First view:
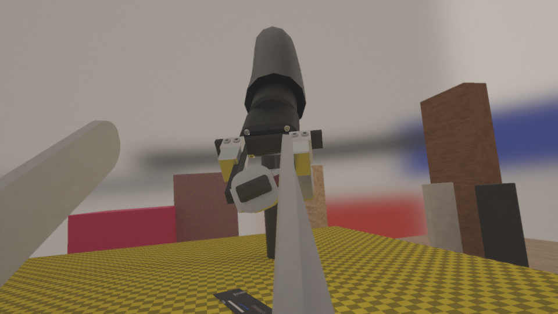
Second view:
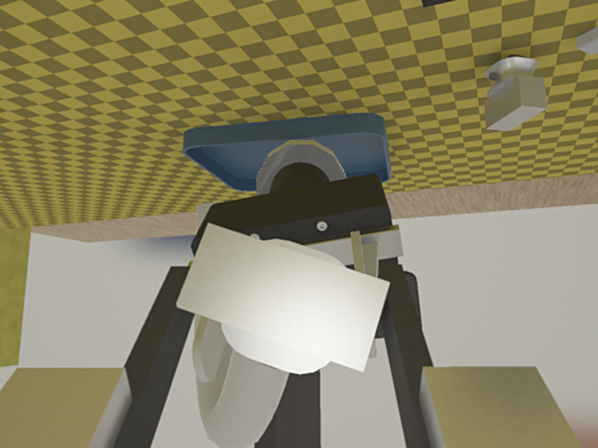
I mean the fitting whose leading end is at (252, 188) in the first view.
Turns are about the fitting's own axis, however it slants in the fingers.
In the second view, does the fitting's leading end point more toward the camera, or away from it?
away
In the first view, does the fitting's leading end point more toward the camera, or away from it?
toward
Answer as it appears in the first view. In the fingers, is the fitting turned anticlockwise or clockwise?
anticlockwise
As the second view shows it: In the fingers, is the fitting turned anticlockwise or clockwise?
clockwise
